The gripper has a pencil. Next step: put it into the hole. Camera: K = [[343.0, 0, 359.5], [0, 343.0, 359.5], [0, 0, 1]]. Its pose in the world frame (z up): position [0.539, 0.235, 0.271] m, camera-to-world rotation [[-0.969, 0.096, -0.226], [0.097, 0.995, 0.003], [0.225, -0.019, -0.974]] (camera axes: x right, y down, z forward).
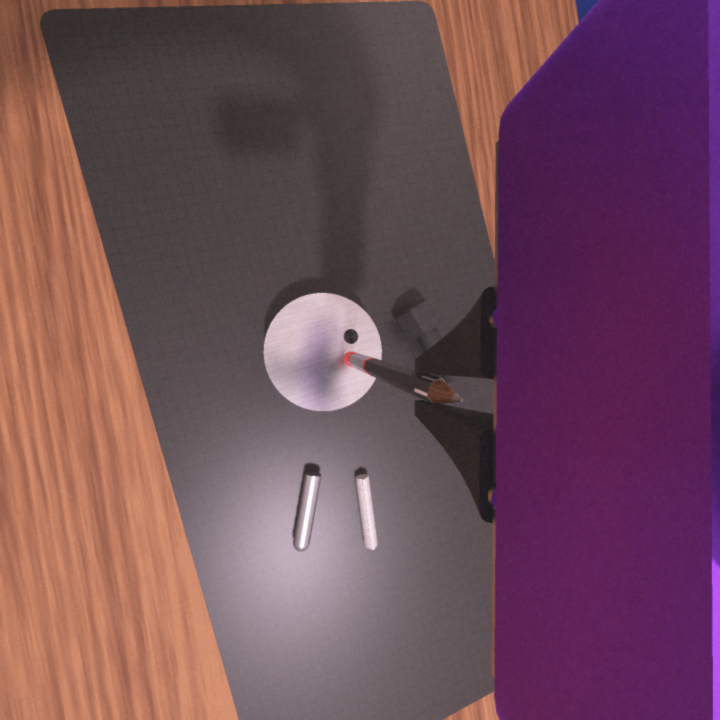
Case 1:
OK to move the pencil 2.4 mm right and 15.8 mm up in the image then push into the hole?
No. Tilt the pencil's back end 4° left and 7° up in the image, pivoting on its leading end. Then make that move, and guide it straight in.
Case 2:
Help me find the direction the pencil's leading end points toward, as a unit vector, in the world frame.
[0.05, -0.13, -0.99]
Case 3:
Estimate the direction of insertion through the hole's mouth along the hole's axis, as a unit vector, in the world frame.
[0.00, 0.00, -1.00]
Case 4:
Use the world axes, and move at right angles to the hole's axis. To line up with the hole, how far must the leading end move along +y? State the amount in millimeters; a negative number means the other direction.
-15.4
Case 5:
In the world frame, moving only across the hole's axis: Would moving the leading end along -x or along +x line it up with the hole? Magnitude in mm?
-x, 4.0 mm
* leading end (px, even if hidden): [350, 358]
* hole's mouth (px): [350, 336]
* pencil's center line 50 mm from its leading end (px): [374, 367]
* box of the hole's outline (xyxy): [343, 329, 358, 343]
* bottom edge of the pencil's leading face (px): [350, 364]
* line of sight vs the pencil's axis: 16°
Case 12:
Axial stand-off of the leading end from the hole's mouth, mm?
Can't tell exactly when looking along the axis: probably 4 to 29 mm. A side view would settle it.
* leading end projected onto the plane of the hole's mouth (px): [347, 358]
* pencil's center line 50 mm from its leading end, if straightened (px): [368, 356]
